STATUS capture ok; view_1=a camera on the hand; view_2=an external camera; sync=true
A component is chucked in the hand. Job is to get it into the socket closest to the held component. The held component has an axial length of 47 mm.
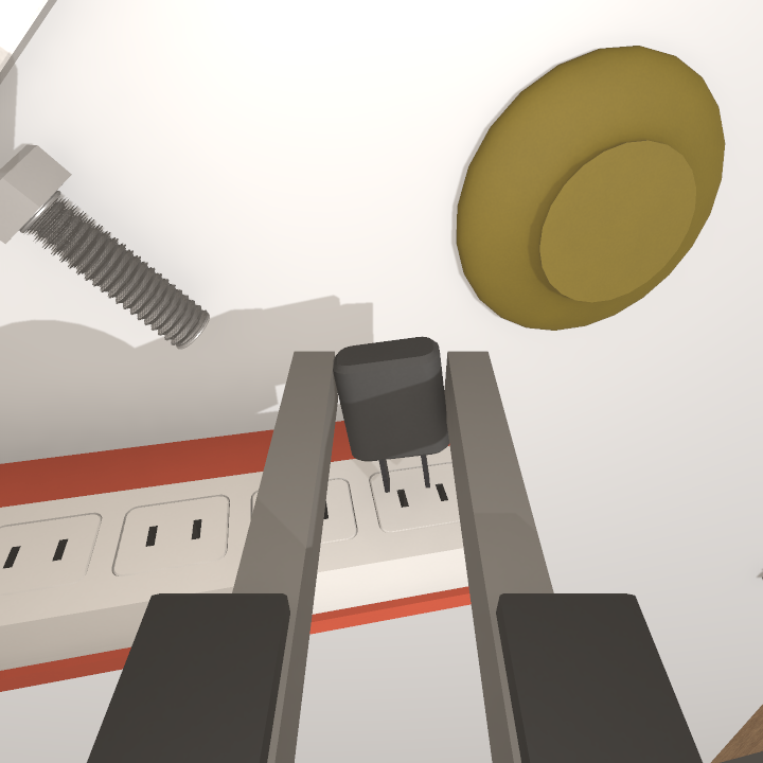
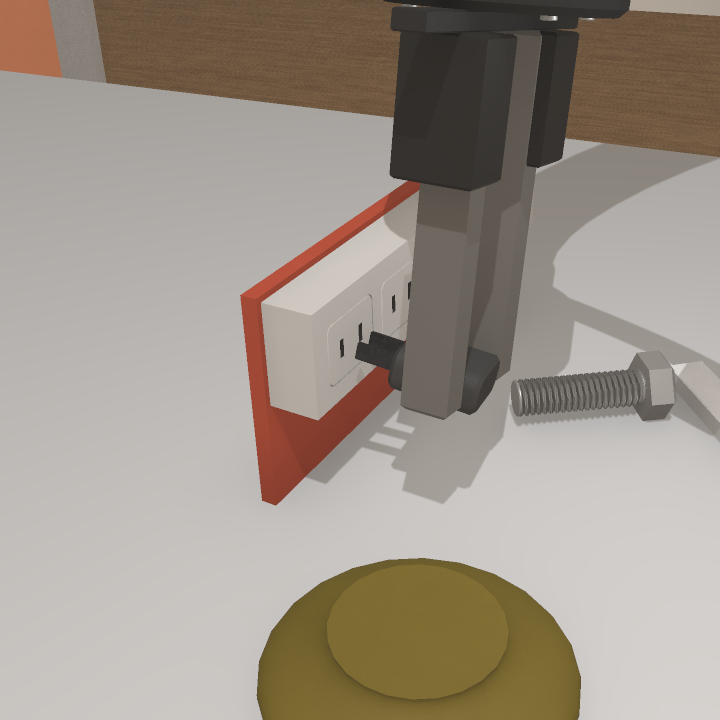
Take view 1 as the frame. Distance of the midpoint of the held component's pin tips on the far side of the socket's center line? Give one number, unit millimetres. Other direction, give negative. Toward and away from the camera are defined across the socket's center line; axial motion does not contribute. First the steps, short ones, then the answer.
View 1: tip at (407, 484), socket at (422, 495)
View 2: tip at (363, 344), socket at (351, 340)
Let g be the gap along the axis, d the offset away from view 1's camera, and s the offset to the right in view 1
s ≈ -4.8 mm
In view 1 it looks 3.0 mm out along the axis: 0.66 g + 0.75 d + 0.02 s = 3.0
In view 2 it looks 0.3 mm across the axis (down is positive): 0.95 d + 0.32 s = 0.3
Solving: g = 2.5 mm, d = 1.9 mm
Final answer: 1.9

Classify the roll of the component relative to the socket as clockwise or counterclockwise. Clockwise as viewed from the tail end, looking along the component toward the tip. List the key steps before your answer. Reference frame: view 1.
Across its tip, its midline runs from (385, 486) to (429, 482)
Matched to the socket, that would run from (385, 489) to (429, 479)
So it's rolled about 11° clockwise
Final answer: clockwise

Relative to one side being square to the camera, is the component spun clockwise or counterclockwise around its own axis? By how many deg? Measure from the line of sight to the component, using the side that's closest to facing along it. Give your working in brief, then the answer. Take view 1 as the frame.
Across its tip, its midline runs from (385, 486) to (429, 482)
Square to the camera, that would run from (385, 488) to (429, 480)
So it's rolled about 5° clockwise
Final answer: 5 degrees clockwise

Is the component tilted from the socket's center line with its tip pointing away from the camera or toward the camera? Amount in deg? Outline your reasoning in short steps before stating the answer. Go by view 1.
If it were straight, the component would be seen about 42° from end-on
It's seen about 50° from end-on
Its tail end leans 50 - 42 = 8° away from the camera, so its tip points toward the camera
Final answer: 8 degrees toward

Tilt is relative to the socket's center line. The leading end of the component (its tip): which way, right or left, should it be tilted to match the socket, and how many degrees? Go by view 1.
Left, 9°

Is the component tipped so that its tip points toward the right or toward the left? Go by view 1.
Its tip points toward the right.
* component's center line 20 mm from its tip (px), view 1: (398, 432)
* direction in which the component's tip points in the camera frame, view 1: [0.15, 0.86, 0.49]
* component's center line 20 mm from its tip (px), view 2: (414, 361)
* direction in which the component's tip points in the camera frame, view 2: [-0.91, -0.31, 0.28]
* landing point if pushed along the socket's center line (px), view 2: (357, 342)
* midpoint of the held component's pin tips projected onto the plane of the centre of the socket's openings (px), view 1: (407, 489)
